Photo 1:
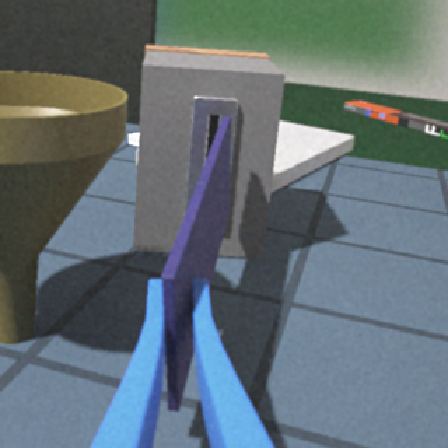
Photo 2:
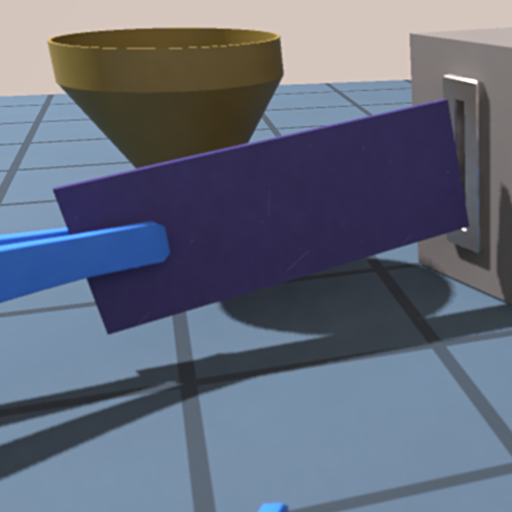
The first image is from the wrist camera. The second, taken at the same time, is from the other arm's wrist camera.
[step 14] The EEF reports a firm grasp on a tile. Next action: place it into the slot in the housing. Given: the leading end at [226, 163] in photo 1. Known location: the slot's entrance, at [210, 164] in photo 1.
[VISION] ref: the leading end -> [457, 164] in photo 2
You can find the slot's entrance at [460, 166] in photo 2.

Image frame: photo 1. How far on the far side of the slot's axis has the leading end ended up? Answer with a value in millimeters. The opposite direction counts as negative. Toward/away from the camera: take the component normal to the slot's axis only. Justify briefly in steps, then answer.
Photo 1: leading end at [226, 163], slot at [210, 164]
Photo 2: leading end at [457, 164], slot at [460, 166]
Let g be the gap along the axis, d the offset away from photo 1's camera, and s the offset to the right in photo 1
s ≈ 5.6 mm
In photo 1 it looks 0.8 mm out along the axis: 0.3 g + 0.95 d - 0.04 s = 0.8
In photo 2 it looks 0.7 mm out along the axis: 0.8 g - 0.02 d - 0.59 s = 0.7
Solving: g = 5.0 mm, d = -0.5 mm
Answer: -0.5

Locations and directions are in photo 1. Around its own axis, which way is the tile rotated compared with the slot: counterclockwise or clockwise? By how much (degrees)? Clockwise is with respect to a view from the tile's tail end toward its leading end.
Counterclockwise, 5°

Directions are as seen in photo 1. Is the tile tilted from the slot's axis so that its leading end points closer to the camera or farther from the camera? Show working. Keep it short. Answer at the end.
Leading end at [226, 163]
50 mm back along its center line: [204, 237]
If it were straight, that would be at [242, 219]
The difference has a component of 11.3 px farther from the camera
At about 3.47 px/mm, that's 11.3 / 3.47 = 3.3 mm
Its tail end leans asin(3.3 / 50) = 4° that way, so its leading end points closer to the camera
Answer: Closer

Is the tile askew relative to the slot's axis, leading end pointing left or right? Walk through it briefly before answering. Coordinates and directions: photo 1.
Leading end at [226, 163]
50 mm back along its center line: [204, 237]
If it were straight, that would be at [242, 219]
The difference has a component of 42.0 px left
At about 3.76 px/mm, that's 42.0 / 3.76 = 11.2 mm
Its tail end leans asin(11.2 / 50) = 13° that way, so its leading end points right
Answer: Right
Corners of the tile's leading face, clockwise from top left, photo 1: [223, 115], [230, 115], [230, 208], [223, 208]
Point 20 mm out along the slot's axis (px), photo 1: [213, 183]
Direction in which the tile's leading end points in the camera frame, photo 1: [0.19, -0.40, 0.90]
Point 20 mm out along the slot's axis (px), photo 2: [400, 177]
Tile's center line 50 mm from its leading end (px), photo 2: [275, 212]
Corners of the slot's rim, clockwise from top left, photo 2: [455, 99], [463, 101], [465, 229], [457, 226]
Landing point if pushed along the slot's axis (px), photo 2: [472, 161]
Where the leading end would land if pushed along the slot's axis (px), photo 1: [225, 159]
